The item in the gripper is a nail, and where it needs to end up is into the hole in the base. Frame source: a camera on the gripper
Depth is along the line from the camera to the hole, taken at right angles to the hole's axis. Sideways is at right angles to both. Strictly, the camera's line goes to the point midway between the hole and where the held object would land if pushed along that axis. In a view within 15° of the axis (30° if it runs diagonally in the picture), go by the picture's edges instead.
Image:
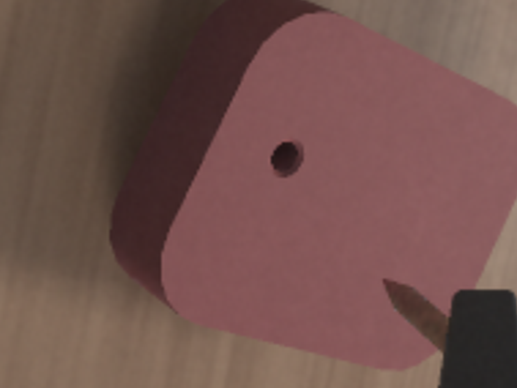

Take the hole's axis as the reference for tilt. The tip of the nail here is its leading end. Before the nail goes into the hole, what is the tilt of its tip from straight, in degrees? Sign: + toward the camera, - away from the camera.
-5.9°

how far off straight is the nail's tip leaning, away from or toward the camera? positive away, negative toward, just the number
+5.9°

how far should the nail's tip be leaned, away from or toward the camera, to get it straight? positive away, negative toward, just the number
-5.9°

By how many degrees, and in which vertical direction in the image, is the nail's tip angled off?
6.3° up

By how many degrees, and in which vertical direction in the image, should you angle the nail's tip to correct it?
6.3° down

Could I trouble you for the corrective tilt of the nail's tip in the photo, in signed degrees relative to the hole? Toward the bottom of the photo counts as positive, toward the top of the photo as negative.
+6.3°

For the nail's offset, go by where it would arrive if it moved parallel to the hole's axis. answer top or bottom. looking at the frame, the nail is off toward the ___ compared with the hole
bottom

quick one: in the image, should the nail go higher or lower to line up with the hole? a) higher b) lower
a
